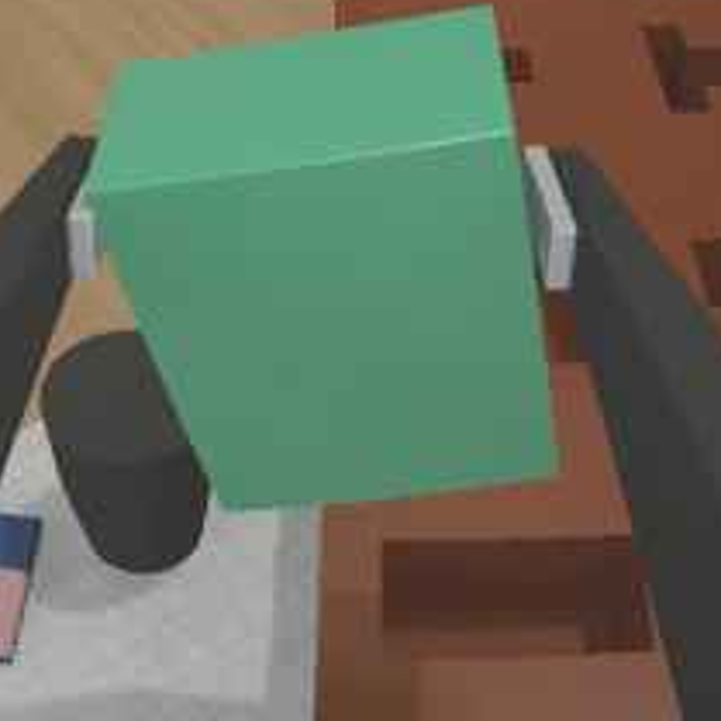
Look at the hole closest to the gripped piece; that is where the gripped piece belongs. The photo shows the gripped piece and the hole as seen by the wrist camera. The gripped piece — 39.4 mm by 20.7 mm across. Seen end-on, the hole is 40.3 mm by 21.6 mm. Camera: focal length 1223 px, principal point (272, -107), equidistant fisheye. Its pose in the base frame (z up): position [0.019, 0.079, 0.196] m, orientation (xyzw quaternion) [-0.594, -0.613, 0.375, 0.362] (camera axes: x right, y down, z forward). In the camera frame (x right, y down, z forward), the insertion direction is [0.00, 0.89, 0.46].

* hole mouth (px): (515, 596)
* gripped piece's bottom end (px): (388, 431)
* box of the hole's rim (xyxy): [380, 533, 656, 659]
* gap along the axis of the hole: 44.5 mm
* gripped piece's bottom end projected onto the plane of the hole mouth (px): (368, 606)

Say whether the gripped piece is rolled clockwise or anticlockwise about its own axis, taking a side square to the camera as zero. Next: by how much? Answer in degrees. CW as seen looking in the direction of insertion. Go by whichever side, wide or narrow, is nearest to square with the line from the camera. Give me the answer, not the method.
11 degrees clockwise

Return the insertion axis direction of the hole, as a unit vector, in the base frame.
[0.00, 0.00, -1.00]

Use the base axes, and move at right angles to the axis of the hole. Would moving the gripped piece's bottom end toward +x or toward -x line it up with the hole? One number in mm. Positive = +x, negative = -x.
-1.2

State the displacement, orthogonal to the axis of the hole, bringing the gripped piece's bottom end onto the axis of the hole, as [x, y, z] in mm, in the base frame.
[-1.2, 22.0, 0.0]

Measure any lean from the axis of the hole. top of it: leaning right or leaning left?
left

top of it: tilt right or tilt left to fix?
right

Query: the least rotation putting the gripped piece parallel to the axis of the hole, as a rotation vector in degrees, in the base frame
[-13, 0, 0]

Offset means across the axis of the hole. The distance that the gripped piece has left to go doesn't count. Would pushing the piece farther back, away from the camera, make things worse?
No

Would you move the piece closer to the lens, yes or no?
No

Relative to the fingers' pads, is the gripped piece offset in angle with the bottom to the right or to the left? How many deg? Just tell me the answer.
13 degrees right
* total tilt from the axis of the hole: 13 degrees
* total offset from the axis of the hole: 22.1 mm
